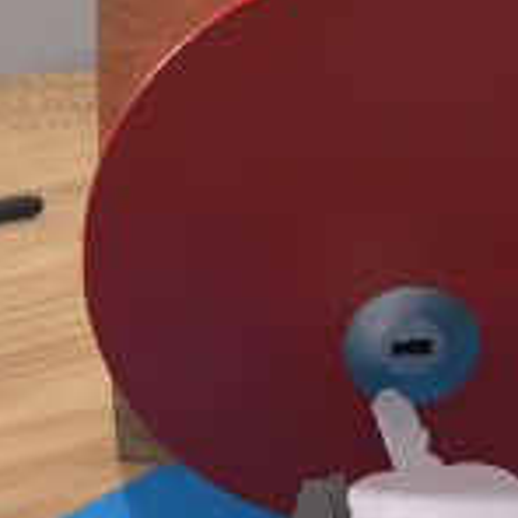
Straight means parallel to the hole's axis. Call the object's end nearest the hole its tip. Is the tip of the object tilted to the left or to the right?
The tip is tilted to the left.
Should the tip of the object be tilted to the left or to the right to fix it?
The tip should be tilted to the right.
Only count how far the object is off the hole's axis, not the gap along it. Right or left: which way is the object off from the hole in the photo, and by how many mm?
Left, 7 mm
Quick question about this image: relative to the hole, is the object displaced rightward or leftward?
It's displaced leftward.
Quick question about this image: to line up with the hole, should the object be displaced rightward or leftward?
It should be displaced rightward.
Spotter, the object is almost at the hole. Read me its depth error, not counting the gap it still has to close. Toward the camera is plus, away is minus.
-4 mm
